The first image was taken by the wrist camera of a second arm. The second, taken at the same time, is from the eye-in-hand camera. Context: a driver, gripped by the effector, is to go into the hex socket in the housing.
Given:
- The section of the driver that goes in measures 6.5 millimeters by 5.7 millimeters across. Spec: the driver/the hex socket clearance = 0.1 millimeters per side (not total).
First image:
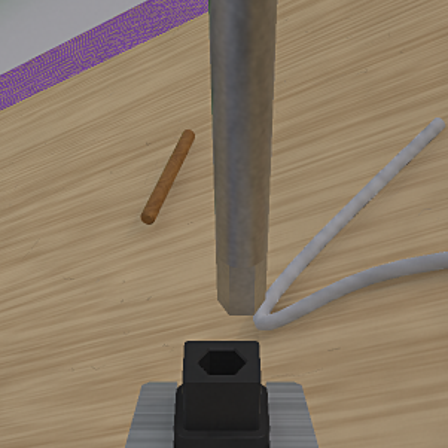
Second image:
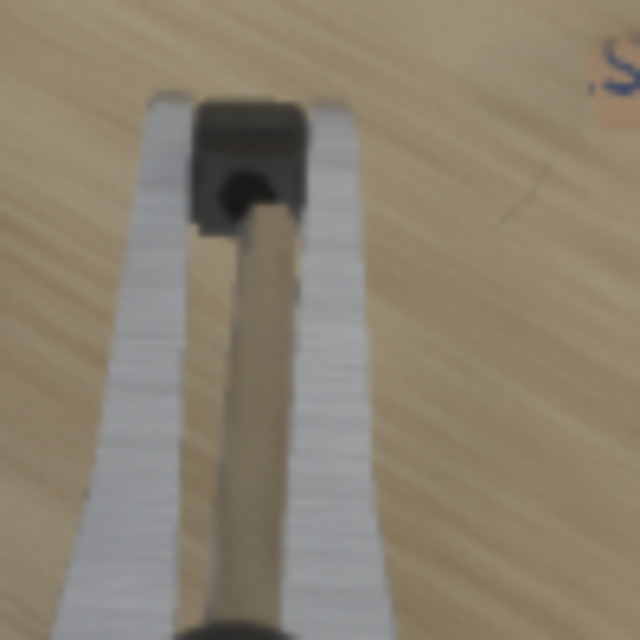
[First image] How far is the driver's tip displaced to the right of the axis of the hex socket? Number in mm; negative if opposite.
2.7

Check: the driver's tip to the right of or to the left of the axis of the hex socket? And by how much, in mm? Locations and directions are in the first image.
2.7 mm right

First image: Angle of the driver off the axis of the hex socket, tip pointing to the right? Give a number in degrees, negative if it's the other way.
0.7

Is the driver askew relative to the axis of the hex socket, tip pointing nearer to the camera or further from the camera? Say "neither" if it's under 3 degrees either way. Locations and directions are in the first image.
further
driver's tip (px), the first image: [241, 301]
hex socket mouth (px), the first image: [221, 360]
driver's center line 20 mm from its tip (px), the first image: [241, 188]
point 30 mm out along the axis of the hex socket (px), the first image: [221, 162]
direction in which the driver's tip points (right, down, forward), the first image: [0.02, 0.58, 0.81]
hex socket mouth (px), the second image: [247, 198]
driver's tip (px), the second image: [269, 223]
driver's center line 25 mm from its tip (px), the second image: [261, 354]
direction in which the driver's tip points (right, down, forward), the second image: [0.09, -0.71, 0.69]
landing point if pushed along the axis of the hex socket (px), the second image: [270, 200]
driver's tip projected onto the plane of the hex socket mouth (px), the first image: [240, 361]

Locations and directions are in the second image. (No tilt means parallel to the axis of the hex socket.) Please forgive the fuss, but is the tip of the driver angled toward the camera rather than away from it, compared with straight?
Yes

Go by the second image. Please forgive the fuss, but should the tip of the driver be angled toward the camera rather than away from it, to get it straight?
No
